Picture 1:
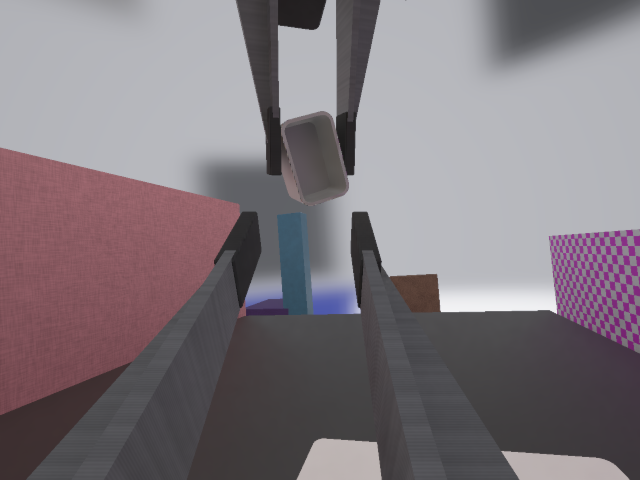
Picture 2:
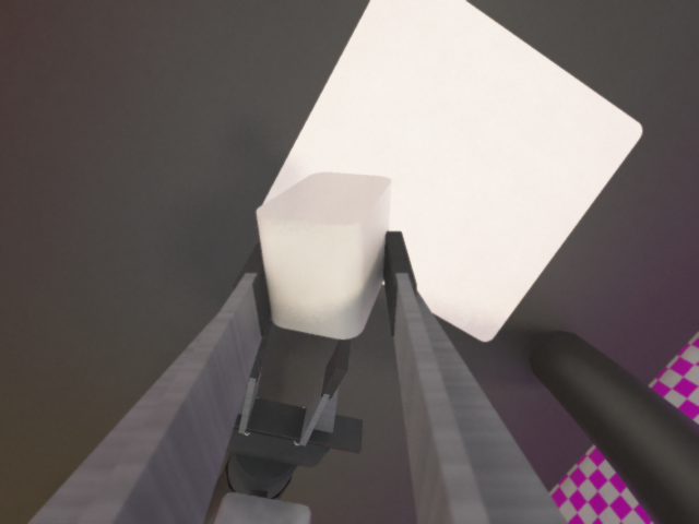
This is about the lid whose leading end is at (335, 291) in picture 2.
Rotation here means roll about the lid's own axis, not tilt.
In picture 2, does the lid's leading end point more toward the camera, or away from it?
Away

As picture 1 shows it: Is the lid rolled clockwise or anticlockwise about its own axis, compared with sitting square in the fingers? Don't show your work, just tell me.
Anticlockwise
